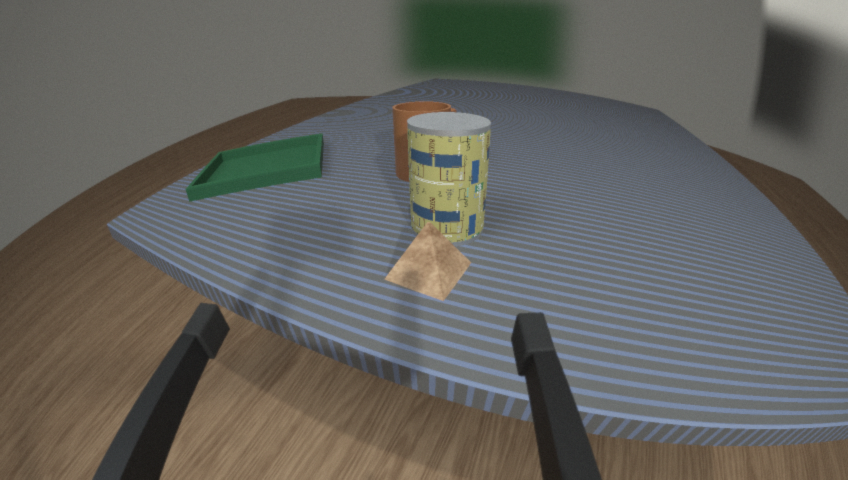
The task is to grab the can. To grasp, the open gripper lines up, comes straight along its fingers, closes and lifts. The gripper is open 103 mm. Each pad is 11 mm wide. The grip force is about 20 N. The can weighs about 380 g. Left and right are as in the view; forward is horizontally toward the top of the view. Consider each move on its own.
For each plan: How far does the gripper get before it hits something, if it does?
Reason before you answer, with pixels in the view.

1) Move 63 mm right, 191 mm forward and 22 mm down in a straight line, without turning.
Path of the gripper's tip: (355, 326) to (472, 170)
Height above the table: 96 mm to 73 mm
Nothing is in the way.
Answer: All the way

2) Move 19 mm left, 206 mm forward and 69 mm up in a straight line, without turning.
Path of the gripper's tip: (355, 326) to (370, 62)
Height above the table: 96 mm to 165 mm
Nothing is in the way.
Answer: All the way

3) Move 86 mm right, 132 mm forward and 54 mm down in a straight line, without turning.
Path of the gripper's tip: (355, 326) to (510, 239)
Height above the table: 96 mm to 41 mm
Nothing is in the way.
Answer: All the way
